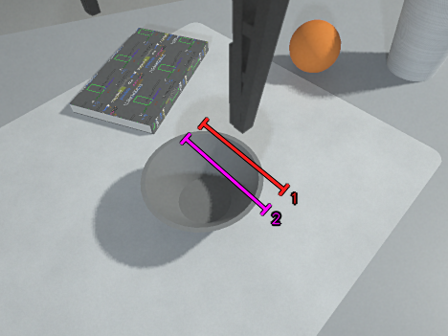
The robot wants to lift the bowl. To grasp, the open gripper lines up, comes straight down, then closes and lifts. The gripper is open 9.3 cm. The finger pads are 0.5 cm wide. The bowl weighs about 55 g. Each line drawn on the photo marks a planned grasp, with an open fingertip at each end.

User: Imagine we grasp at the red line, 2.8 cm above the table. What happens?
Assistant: It slips out as the fingers close.
